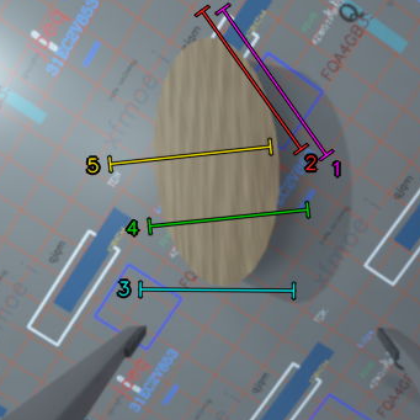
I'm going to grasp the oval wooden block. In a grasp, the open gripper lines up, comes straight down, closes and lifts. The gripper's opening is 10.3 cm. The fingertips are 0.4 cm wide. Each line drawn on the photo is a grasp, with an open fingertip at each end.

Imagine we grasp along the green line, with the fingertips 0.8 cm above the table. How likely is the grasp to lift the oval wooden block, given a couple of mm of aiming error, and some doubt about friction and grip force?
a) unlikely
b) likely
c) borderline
b
